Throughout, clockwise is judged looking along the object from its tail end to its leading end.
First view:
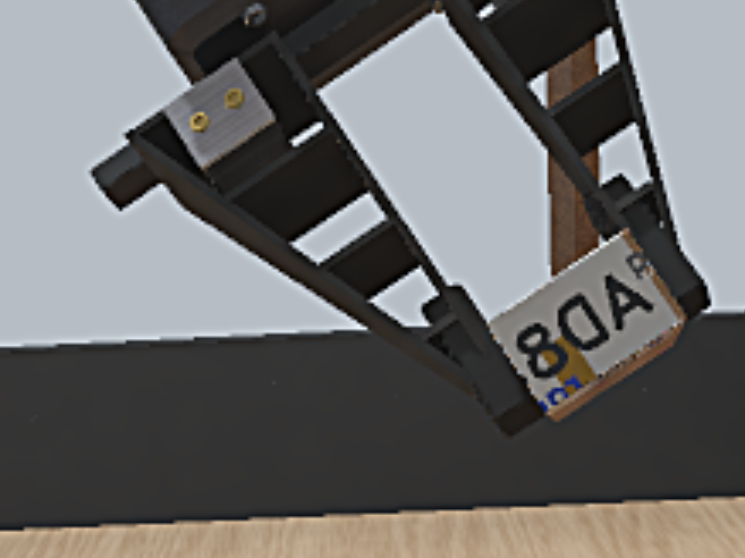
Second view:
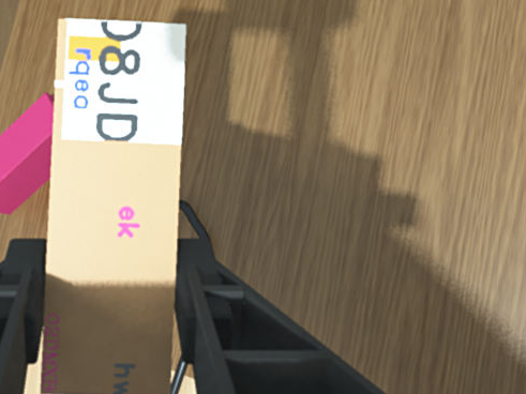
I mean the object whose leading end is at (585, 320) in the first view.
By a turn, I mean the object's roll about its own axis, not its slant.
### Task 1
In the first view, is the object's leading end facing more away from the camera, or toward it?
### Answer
toward
